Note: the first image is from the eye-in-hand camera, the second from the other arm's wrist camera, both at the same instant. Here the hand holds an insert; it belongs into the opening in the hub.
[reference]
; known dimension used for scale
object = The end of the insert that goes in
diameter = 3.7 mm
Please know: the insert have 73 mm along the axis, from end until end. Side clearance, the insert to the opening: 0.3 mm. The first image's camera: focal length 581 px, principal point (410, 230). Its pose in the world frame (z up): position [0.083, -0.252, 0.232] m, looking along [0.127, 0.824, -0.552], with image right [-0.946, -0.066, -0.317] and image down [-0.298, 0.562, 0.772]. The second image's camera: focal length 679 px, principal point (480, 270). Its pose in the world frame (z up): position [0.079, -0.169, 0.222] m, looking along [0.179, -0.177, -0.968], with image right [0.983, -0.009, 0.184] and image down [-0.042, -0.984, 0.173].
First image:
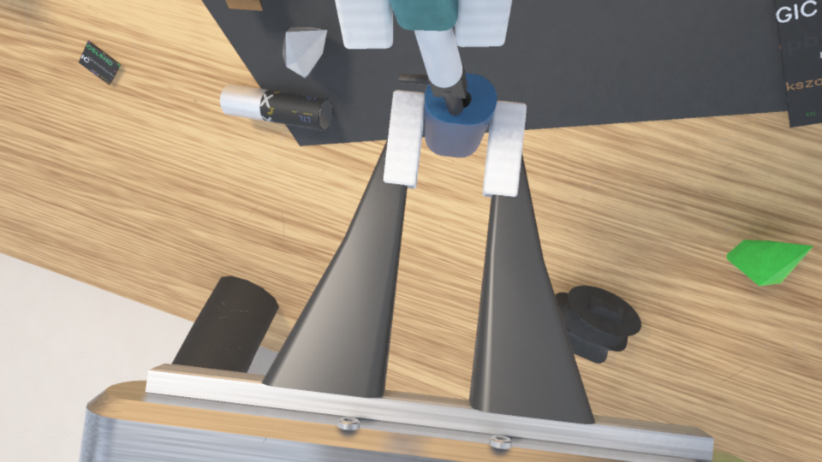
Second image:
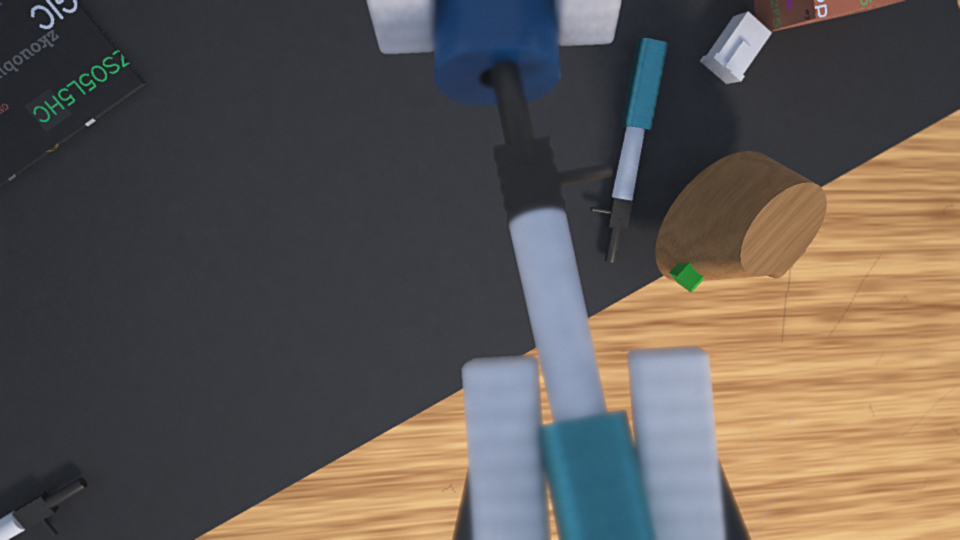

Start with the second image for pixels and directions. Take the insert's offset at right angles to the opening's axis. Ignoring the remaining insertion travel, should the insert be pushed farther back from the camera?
Yes.

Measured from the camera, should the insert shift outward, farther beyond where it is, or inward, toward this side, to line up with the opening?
Outward

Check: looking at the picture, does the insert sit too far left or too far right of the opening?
Too far right

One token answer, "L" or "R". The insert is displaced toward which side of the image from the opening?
R

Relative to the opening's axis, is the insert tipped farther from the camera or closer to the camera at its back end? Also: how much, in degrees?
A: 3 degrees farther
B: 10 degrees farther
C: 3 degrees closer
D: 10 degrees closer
A

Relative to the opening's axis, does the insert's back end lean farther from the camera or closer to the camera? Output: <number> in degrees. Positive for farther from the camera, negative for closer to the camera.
3
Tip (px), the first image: (455, 108)
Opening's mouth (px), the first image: (462, 98)
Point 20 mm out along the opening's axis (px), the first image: (468, 69)
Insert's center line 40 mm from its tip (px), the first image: (432, 25)
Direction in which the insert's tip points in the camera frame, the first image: [0.17, 0.13, 0.98]
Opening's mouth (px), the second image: (495, 78)
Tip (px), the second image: (504, 68)
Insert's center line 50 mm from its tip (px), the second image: (590, 465)
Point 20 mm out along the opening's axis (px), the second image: (499, 214)
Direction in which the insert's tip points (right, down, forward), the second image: [-0.17, -0.94, 0.31]
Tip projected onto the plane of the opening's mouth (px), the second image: (504, 65)
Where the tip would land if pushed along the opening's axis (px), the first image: (455, 108)

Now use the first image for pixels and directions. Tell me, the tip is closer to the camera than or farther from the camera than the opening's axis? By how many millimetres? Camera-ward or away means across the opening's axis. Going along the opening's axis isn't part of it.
Closer, 2.6 mm
